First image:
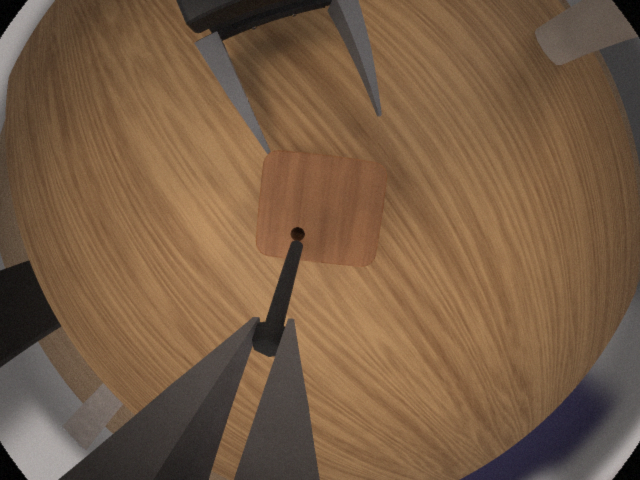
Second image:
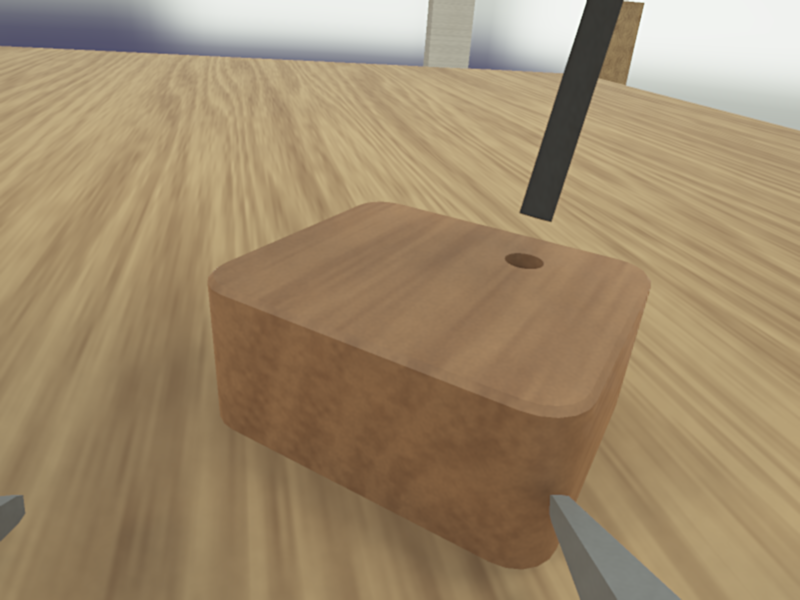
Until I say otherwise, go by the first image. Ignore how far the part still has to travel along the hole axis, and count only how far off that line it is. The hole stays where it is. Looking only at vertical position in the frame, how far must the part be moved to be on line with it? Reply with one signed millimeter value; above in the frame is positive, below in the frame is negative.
+5.9 mm
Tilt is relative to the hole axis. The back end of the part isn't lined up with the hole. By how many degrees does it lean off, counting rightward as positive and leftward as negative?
-4°
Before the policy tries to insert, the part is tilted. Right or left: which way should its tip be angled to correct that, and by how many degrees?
Left, 4 degrees
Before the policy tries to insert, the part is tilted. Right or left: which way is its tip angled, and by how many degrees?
Right, 4 degrees
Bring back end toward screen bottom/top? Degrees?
Toward screen top, 21°
